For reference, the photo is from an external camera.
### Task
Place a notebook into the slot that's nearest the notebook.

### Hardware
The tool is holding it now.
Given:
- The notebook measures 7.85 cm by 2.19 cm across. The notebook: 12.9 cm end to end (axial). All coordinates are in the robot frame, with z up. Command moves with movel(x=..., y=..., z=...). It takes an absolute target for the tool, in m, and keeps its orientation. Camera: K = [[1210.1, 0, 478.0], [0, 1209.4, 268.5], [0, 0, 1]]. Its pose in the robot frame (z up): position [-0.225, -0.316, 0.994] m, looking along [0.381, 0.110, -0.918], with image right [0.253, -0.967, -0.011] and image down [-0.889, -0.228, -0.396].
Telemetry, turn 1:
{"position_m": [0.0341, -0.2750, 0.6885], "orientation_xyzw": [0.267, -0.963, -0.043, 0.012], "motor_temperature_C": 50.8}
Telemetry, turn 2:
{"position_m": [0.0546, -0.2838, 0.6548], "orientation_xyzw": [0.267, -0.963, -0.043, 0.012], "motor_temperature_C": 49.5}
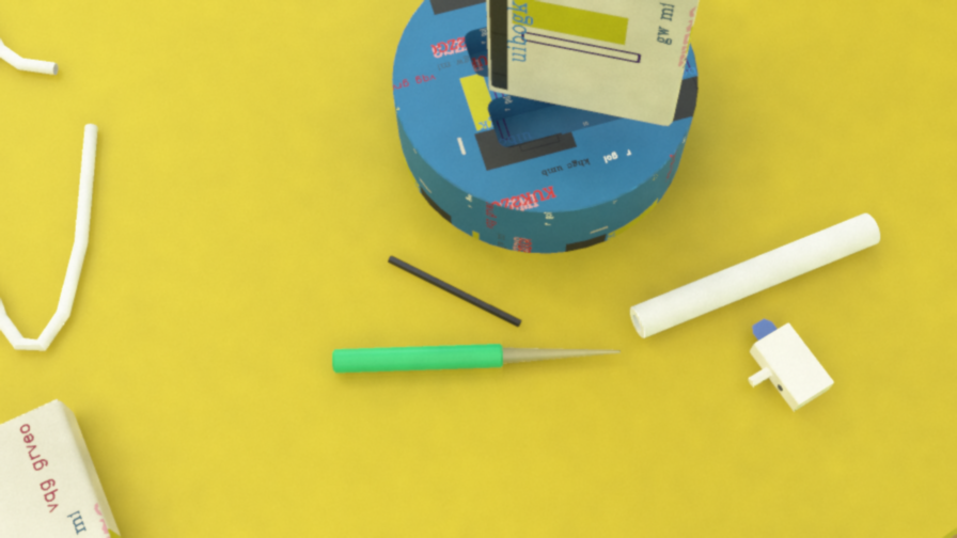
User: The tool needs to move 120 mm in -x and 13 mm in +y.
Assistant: movel(x=-0.0654, y=-0.2708, z=0.6548)
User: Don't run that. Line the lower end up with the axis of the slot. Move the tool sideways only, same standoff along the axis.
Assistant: movel(x=0.0658, y=-0.2818, z=0.6548)
